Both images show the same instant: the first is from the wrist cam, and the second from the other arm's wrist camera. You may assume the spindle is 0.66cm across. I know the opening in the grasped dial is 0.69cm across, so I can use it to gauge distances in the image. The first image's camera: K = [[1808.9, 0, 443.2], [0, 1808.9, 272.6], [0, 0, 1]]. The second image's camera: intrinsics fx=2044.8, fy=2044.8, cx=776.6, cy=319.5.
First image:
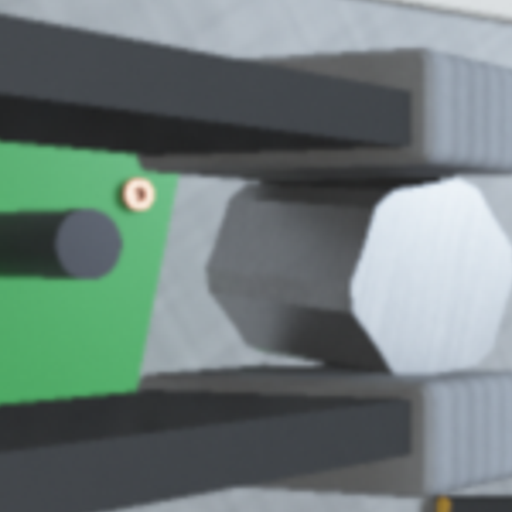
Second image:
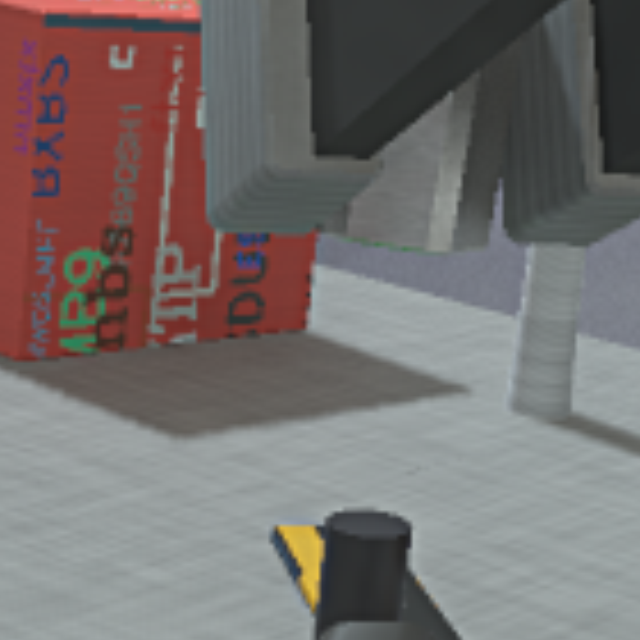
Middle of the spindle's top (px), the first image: (89, 244)
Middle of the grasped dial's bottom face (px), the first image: (283, 262)
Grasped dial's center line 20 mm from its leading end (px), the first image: (428, 279)
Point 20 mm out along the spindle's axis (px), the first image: (201, 244)
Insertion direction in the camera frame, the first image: [-0.61, -0.01, 0.79]
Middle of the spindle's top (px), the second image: (369, 523)
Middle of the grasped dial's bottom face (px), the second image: (387, 233)
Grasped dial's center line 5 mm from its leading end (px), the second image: (397, 170)
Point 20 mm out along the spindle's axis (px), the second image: (397, 267)
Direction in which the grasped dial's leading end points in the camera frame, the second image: [-0.19, 0.97, 0.16]
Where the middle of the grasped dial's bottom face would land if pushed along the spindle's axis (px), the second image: (358, 493)
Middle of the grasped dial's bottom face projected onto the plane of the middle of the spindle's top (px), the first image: (160, 260)
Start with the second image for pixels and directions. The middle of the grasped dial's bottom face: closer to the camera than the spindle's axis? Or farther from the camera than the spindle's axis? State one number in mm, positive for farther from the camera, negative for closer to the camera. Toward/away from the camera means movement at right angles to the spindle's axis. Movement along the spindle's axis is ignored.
+7.4
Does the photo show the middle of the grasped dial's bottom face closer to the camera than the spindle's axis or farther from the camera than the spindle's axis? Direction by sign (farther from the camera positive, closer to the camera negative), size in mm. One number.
+7.4
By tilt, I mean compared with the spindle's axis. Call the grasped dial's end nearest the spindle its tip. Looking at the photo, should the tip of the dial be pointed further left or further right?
It should be pointed further right.
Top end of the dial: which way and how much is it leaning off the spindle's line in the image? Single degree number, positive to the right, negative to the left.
3°
